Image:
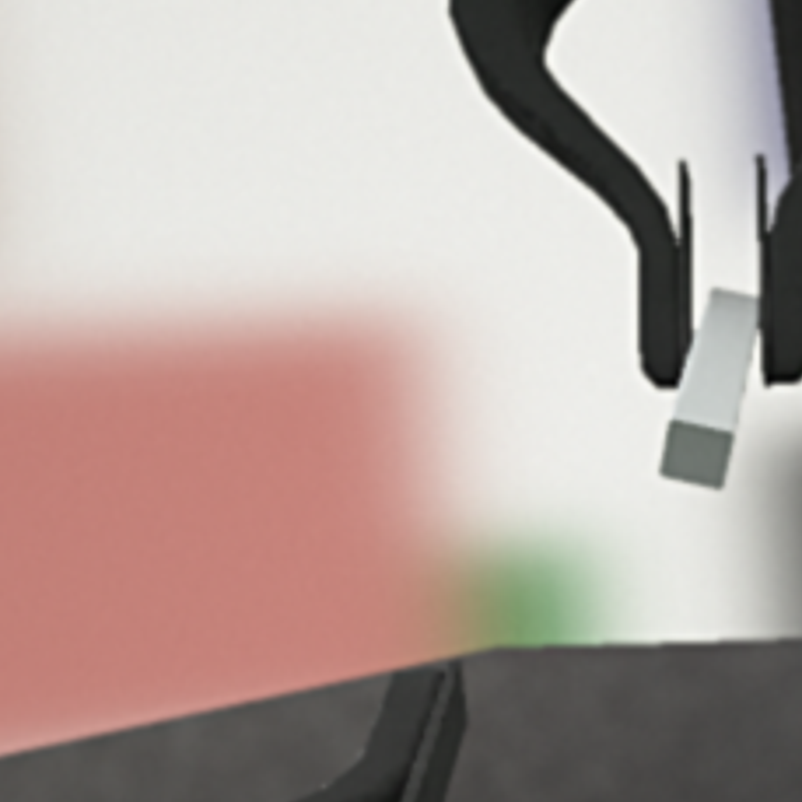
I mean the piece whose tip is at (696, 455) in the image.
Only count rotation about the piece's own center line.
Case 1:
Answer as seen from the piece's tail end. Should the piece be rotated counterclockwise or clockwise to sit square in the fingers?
clockwise
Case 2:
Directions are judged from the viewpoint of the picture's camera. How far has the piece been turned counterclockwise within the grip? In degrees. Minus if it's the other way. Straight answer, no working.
-15
